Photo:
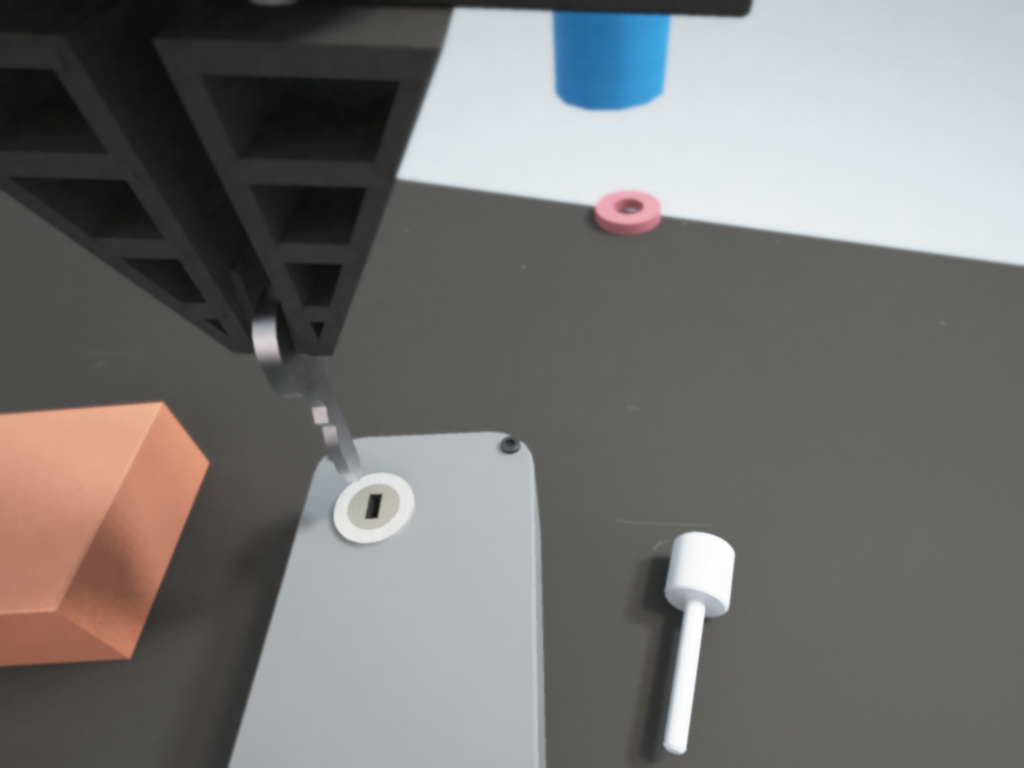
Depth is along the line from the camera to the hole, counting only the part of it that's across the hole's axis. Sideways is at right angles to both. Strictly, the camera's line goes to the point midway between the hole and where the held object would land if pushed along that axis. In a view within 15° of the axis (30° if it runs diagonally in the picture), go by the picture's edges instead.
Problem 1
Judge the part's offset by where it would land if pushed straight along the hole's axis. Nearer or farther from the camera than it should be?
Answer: nearer
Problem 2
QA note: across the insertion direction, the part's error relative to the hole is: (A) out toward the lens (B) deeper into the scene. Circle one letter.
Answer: A
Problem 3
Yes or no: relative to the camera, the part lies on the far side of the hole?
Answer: No
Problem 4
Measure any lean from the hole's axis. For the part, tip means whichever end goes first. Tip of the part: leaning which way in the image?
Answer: Left
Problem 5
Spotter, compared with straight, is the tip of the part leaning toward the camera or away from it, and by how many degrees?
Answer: Toward the camera, 3.0°
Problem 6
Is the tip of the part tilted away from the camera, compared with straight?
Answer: No
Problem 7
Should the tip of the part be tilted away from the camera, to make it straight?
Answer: Yes
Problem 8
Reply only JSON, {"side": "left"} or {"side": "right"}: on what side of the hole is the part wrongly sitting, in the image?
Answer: {"side": "left"}
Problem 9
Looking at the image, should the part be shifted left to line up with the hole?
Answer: No
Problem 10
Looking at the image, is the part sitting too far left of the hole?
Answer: Yes
